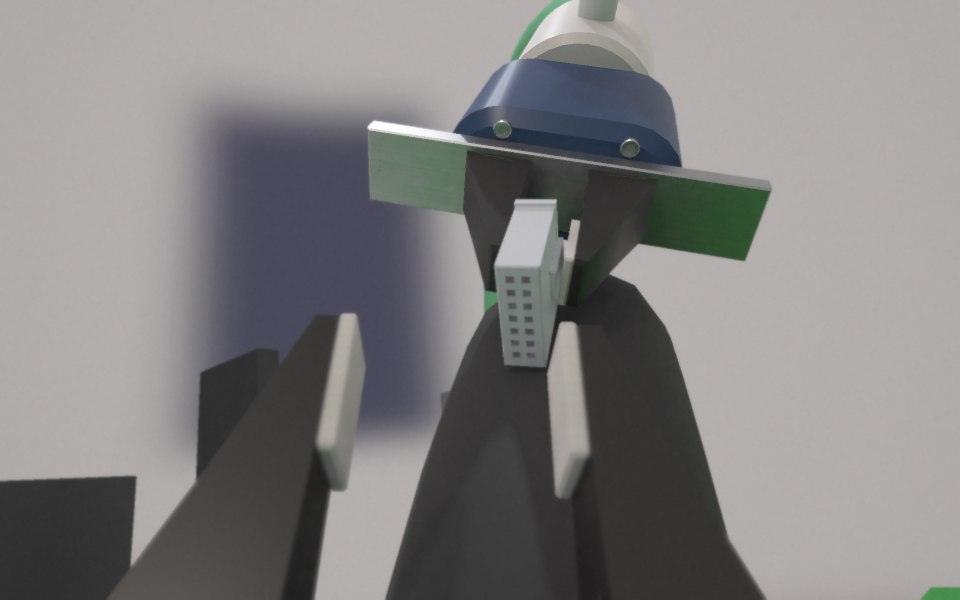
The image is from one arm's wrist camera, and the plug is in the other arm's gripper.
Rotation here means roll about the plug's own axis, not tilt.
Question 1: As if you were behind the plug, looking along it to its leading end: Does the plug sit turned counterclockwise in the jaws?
No

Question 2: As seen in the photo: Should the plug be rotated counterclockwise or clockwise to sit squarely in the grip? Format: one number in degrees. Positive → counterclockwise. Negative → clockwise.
-10

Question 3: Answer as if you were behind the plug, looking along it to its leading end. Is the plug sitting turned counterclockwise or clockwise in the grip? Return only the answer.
Clockwise

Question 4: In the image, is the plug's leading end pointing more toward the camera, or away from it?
Toward

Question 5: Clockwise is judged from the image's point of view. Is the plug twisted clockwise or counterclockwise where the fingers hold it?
Counterclockwise
